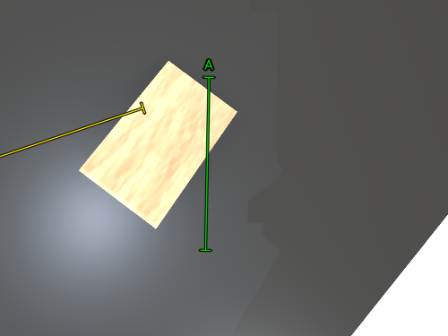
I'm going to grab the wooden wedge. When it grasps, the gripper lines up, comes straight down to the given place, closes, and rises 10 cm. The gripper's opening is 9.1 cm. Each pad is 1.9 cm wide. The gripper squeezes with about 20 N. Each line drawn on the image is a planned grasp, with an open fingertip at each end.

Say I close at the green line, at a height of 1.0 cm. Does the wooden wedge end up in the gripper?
No.
